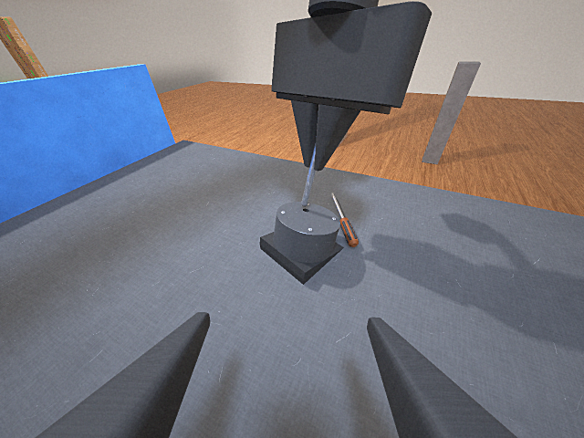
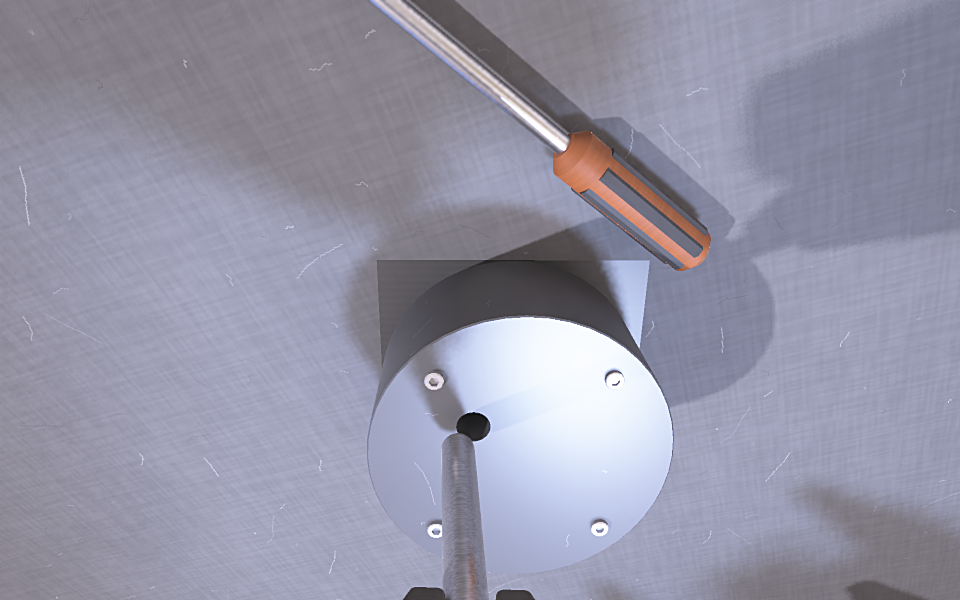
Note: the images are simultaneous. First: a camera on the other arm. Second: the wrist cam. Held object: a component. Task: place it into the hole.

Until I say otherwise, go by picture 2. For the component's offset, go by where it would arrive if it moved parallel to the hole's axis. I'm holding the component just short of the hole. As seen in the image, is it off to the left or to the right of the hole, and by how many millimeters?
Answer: To the left, 4 mm
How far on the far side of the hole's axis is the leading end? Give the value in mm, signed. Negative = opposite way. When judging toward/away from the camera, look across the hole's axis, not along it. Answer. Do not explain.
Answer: 1
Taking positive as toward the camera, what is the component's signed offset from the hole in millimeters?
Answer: -1 mm
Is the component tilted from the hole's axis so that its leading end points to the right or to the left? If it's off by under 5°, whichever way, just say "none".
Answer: none
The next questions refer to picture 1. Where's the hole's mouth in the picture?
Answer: (306, 210)
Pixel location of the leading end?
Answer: (303, 206)
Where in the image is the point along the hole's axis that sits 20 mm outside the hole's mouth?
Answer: (309, 195)
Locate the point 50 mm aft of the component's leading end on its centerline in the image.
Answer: (312, 168)
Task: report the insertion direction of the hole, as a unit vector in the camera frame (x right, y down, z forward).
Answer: [-0.15, 0.86, 0.49]
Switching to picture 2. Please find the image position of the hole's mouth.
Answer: (473, 426)
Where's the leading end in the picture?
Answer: (457, 440)
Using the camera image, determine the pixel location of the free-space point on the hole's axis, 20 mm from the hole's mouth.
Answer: (475, 477)
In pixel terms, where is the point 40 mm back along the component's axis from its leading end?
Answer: (463, 563)
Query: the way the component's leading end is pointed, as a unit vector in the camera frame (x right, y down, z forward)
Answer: [-0.06, -0.37, 0.93]
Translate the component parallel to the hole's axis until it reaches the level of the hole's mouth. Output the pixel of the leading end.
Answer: (457, 430)
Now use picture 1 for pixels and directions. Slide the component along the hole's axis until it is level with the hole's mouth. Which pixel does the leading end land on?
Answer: (303, 209)
